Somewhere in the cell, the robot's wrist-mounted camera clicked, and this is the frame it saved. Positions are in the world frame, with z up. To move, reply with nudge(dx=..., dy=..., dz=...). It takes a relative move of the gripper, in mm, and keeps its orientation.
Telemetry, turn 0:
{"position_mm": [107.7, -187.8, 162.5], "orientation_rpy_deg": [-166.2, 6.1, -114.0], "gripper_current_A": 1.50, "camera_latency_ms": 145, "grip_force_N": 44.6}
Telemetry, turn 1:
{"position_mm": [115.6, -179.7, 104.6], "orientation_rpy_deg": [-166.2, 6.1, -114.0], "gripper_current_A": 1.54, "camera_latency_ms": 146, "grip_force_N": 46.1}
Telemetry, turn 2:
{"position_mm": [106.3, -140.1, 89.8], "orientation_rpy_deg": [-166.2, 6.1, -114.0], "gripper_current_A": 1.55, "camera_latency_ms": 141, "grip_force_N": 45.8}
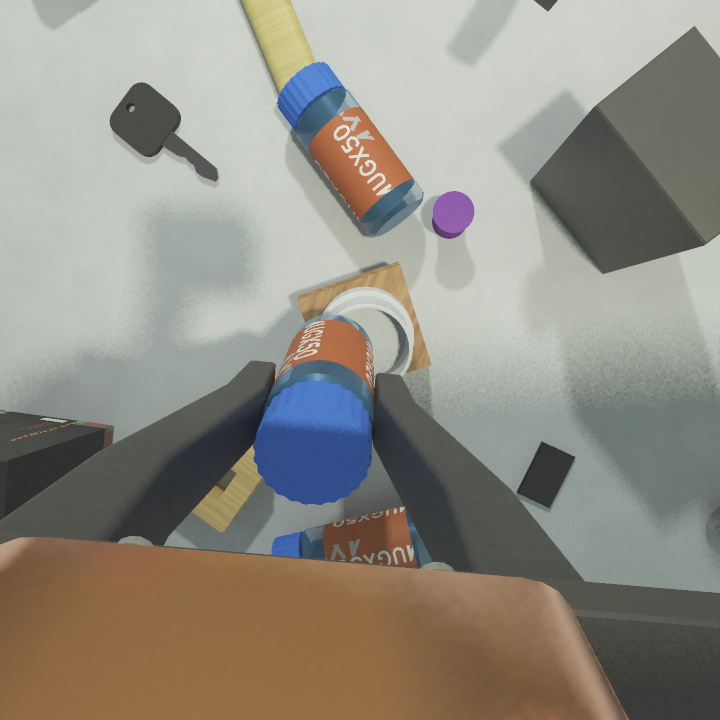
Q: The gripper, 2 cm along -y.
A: nudge(dx=0.0, dy=-20.0, dz=0.0)
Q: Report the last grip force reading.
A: 45.8 N
